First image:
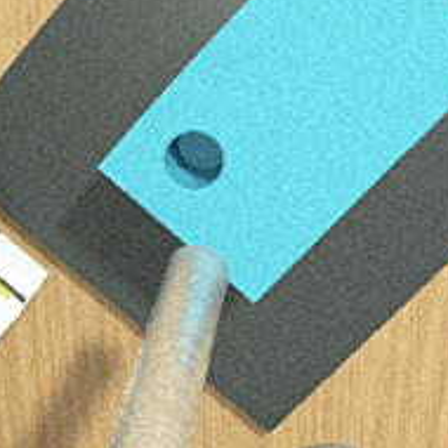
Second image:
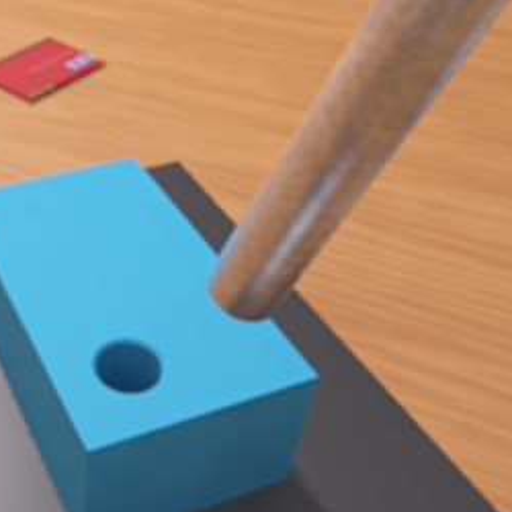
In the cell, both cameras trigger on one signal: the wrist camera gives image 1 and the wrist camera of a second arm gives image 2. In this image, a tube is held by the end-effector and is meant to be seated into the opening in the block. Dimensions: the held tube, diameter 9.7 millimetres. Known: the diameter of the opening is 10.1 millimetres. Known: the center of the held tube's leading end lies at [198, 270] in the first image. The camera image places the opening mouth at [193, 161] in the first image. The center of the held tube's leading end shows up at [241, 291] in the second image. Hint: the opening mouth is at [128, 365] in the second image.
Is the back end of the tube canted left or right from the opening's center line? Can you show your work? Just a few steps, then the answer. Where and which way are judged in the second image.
Tip at [241, 291]
30 mm back along its center line: [356, 123]
If it were straight, that would be at [282, 87]
The difference has a component of 76.4 px right
At about 9.83 px/mm, that's 76.4 / 9.83 = 7.8 mm
Its back end leans asin(7.8 / 30) = 15° that way, so its tip points left
So: Right

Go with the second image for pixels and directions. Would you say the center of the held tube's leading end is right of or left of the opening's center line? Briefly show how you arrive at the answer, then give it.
Tip at [241, 291], opening at [128, 365]
Gap along the axis ≈ 18.3 mm
Pushed straight in, it lands at [223, 384]
Its miss has a component of 96.5 px right
Scale that way ≈ 6.96 px/mm
Offset = 96.5 / 6.96 = 13.9 mm
So: Right

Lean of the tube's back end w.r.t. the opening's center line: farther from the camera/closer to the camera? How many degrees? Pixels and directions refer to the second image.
7° closer
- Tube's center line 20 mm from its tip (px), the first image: [175, 351]
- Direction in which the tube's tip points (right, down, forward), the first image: [0.05, -0.68, 0.73]
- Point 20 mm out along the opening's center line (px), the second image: [137, 263]
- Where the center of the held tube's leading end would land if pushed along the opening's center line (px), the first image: [209, 238]

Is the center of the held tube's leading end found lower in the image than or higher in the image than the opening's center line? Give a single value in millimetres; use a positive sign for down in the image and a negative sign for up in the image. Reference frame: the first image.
13.7

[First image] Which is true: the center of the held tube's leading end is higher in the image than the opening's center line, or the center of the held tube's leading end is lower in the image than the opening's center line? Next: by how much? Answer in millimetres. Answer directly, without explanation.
13.7 mm lower
